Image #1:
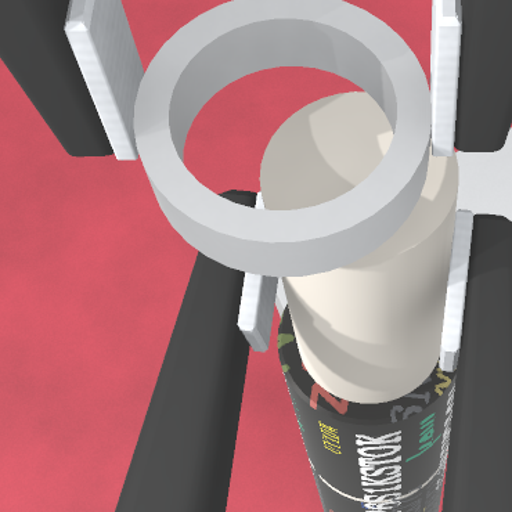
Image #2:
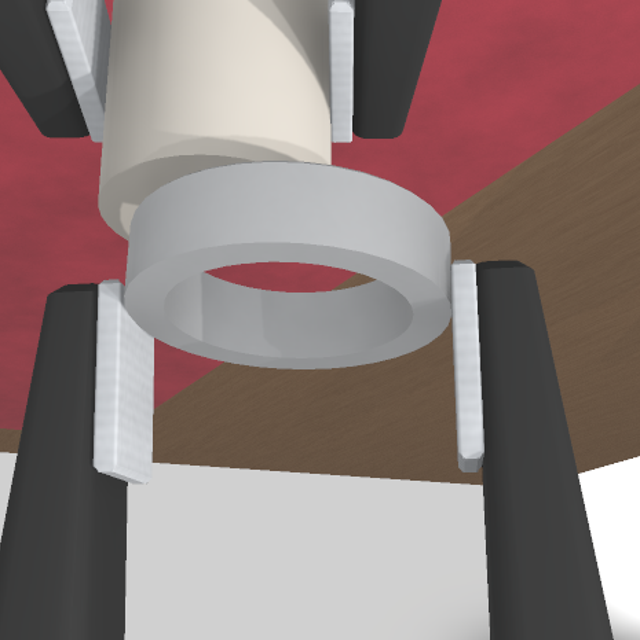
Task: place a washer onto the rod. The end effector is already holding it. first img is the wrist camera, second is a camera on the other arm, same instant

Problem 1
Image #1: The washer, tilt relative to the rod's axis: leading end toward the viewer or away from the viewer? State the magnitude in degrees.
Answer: Away, 0.9 degrees

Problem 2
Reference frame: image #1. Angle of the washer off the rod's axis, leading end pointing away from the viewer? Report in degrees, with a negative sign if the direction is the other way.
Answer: 0.9
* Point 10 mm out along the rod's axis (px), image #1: [354, 110]
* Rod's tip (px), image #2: [216, 215]
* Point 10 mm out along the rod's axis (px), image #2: [212, 321]
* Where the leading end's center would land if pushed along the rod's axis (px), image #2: [292, 213]
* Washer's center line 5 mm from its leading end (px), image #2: [290, 296]
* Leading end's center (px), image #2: [292, 243]
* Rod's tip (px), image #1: [359, 173]
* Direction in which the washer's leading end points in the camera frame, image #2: [0.01, -0.96, 0.29]
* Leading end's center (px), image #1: [289, 153]
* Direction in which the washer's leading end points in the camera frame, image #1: [-0.01, 0.33, 0.94]

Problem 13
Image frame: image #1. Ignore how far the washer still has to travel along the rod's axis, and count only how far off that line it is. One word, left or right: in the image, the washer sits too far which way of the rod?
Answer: left

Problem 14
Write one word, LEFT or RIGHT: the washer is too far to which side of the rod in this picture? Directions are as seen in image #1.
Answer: LEFT

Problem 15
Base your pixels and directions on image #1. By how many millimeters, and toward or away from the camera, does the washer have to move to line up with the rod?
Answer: 1.2 mm toward the camera.
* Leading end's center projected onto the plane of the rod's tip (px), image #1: [292, 171]
